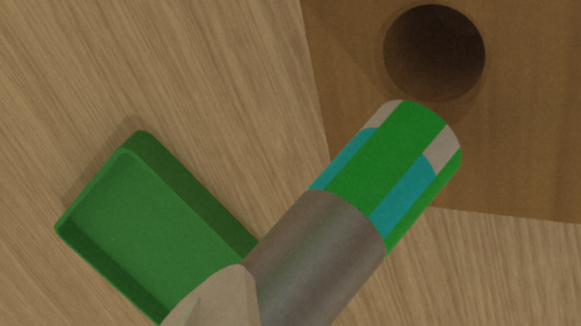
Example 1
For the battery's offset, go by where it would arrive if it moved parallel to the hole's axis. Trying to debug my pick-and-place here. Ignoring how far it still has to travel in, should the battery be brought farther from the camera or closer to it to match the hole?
Closer
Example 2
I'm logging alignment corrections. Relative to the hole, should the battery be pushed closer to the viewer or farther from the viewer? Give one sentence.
It should be pushed closer to the viewer.
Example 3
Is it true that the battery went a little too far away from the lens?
Yes
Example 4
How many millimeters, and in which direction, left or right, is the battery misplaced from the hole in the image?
7 mm, right
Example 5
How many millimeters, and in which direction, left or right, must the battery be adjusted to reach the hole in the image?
7 mm, left
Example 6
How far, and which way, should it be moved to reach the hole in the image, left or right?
7 mm left
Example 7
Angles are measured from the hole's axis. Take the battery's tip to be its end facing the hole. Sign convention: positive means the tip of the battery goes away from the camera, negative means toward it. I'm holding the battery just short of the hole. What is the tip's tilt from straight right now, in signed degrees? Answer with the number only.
-17
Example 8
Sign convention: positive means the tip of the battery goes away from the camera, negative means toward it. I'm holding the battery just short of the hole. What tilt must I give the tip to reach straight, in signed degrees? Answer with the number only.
17
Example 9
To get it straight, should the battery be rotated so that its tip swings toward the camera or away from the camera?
Away from the camera
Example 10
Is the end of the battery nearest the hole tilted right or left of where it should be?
right
